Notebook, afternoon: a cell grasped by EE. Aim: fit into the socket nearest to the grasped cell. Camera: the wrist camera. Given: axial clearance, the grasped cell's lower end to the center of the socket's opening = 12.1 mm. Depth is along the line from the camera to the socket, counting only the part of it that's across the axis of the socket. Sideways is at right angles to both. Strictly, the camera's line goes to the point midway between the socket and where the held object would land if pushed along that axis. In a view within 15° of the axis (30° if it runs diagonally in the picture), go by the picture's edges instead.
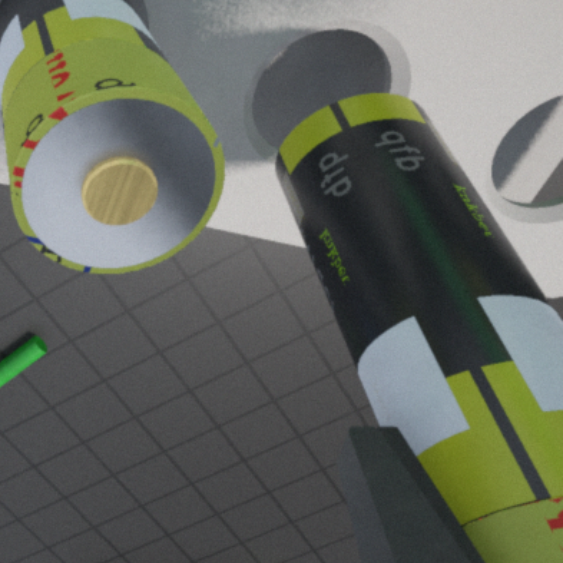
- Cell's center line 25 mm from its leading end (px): (421, 285)
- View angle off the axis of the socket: 33°

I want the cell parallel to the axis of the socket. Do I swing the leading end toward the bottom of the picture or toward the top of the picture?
Down

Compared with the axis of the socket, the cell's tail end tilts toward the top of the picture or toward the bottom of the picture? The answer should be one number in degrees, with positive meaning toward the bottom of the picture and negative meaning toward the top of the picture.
12

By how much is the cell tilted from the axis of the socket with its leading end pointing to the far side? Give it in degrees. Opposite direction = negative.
-11

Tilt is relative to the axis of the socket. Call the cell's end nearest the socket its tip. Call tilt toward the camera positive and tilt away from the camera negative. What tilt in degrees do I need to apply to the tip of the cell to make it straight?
-11°
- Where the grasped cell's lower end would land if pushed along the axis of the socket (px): (316, 115)
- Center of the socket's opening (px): (325, 99)
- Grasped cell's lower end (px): (349, 149)
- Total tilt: 16°
